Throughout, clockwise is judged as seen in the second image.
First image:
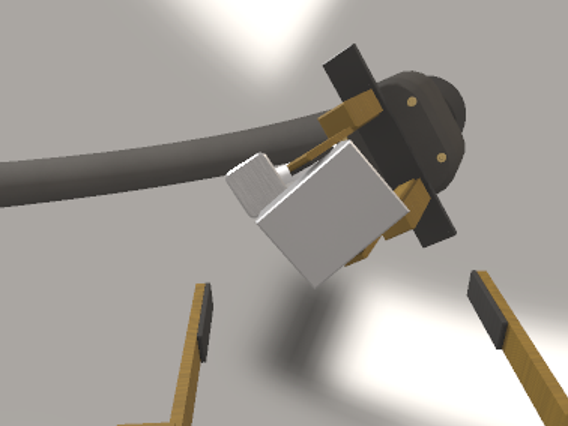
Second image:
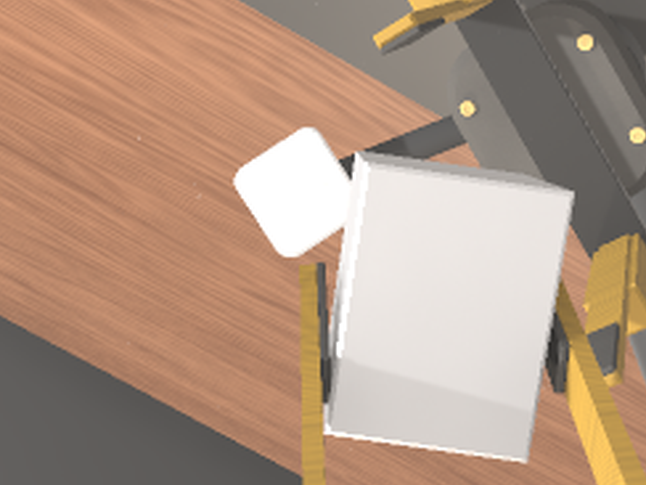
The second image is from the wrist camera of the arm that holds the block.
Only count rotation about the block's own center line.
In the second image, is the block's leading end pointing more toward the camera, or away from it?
away
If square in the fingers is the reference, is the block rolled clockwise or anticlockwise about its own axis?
clockwise
